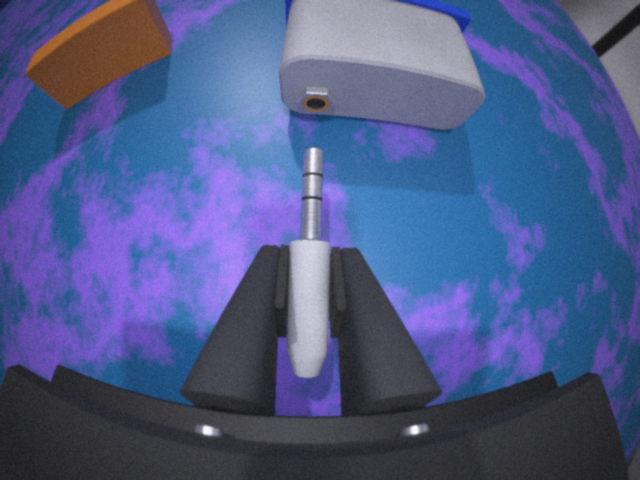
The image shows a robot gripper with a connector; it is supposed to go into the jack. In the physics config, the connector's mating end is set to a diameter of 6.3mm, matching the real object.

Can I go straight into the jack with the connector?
Yes. It's lined up and straight, so guide it straight in.
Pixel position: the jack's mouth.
(315, 103)
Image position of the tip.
(313, 150)
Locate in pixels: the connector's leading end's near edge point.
(314, 147)
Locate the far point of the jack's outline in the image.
(315, 109)
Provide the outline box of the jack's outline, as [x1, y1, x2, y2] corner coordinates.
[306, 98, 325, 109]
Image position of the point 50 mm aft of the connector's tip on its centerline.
(308, 311)
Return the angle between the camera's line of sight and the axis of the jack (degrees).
53°
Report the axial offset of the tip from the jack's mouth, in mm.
19 mm
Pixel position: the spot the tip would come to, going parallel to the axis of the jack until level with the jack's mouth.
(315, 104)
